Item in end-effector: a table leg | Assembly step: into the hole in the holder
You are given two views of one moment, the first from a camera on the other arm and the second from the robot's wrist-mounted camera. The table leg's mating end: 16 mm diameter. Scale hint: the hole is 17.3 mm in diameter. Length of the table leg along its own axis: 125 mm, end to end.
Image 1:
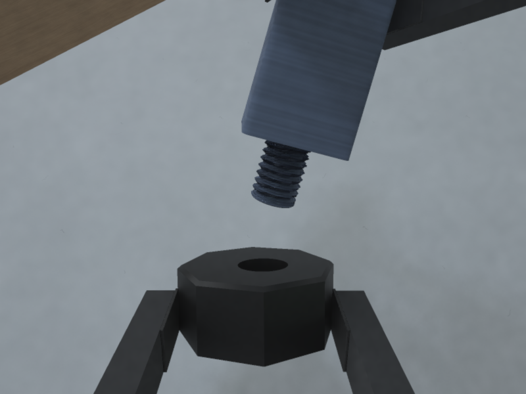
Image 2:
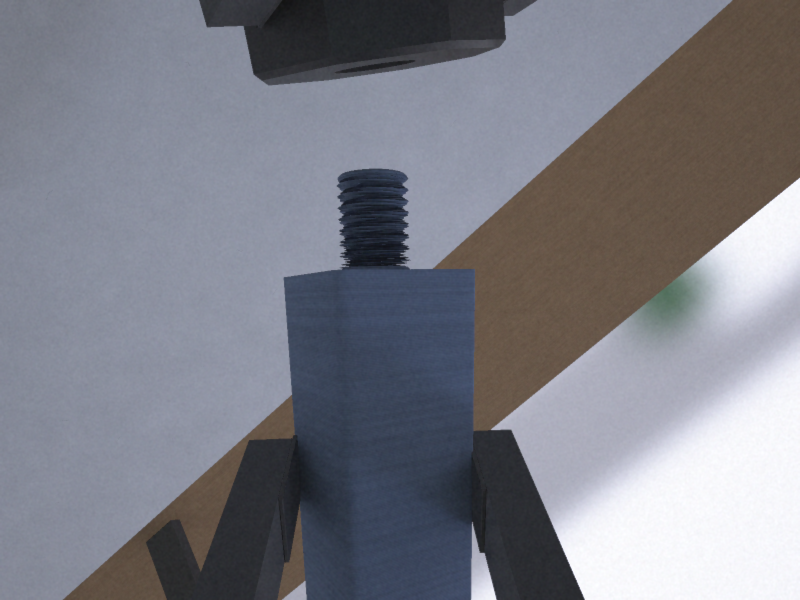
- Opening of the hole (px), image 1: (262, 264)
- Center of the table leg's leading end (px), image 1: (272, 199)
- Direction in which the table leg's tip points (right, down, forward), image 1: [-0.26, 0.92, 0.28]
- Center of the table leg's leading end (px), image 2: (372, 176)
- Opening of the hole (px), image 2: (375, 66)
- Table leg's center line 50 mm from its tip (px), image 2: (379, 401)
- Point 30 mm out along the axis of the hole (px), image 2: (395, 208)
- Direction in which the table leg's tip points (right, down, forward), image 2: [-0.03, -1.00, 0.00]
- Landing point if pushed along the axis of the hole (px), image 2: (356, 69)
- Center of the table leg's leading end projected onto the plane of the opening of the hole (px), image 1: (272, 262)
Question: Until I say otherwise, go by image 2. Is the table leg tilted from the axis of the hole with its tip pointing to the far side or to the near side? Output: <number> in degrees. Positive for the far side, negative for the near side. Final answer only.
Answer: 19
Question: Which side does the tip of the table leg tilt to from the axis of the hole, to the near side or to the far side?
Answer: Far side
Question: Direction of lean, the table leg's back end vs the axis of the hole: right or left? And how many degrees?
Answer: Left, 7°
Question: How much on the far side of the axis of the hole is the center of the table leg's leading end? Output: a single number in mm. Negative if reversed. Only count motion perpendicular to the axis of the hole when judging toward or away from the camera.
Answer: -0.1
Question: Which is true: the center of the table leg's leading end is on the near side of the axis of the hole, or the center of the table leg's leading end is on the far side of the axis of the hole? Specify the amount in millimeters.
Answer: Near side, 0.1 mm
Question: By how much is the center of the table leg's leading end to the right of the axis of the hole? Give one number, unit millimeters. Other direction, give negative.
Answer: -4.1
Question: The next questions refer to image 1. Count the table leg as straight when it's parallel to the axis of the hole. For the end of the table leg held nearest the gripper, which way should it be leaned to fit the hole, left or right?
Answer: left
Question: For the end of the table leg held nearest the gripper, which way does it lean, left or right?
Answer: right
